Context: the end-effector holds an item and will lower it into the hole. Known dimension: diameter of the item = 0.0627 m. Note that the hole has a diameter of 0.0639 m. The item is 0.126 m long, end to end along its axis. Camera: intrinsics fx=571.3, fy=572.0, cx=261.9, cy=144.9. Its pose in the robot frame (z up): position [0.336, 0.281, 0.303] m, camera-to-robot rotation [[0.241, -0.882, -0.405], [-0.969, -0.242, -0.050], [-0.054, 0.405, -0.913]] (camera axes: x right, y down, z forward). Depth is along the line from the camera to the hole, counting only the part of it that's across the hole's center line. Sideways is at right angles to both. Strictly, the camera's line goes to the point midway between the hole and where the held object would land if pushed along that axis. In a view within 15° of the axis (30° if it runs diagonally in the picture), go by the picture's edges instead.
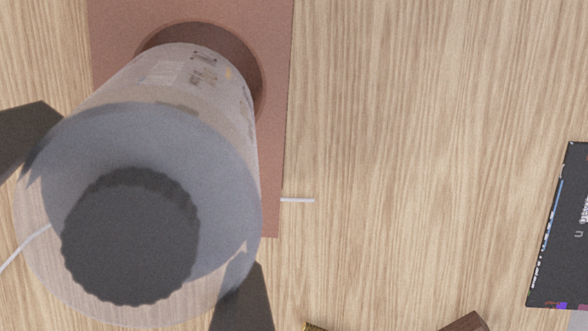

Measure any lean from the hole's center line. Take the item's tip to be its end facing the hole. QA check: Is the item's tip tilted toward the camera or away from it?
The tip is tilted 8° away from the camera.
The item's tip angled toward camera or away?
away
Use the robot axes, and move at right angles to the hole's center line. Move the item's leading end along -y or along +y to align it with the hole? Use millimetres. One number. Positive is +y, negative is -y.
-1.2
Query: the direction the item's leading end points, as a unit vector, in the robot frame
[-0.13, 0.06, -0.99]
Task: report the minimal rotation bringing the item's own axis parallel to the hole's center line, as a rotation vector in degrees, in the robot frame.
[-3, -8, 0]
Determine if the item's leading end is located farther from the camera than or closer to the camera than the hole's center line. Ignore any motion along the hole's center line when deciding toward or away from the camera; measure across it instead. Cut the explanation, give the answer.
Farther
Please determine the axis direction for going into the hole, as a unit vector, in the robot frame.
[0.00, 0.00, -1.00]
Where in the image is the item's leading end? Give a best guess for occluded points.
[182, 113]
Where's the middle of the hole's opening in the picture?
[197, 88]
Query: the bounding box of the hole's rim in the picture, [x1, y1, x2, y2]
[132, 22, 262, 147]
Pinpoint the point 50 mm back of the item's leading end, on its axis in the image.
[168, 148]
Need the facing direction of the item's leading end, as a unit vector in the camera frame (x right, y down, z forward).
[-0.03, -0.30, 0.95]
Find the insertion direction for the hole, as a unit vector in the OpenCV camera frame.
[0.05, -0.40, 0.91]
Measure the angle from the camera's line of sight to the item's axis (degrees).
15 degrees
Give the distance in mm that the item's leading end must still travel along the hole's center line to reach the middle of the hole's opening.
29.4 mm
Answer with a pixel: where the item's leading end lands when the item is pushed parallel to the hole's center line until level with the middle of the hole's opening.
[193, 92]
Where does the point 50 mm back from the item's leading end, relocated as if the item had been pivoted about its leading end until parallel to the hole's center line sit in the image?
[157, 163]
